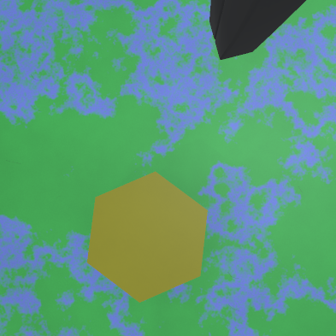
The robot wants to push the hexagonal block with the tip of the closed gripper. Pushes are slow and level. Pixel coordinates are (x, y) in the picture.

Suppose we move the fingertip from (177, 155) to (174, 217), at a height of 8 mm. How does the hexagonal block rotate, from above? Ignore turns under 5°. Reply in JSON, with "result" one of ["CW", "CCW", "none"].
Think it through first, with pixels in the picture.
In the picture, it goes mostly down.
The center of mass is at (148, 234).
The push's line passes right of the center of mass.
Pushing down, right of the center of mass, turns it clockwise.
Answer: {"result": "CW"}
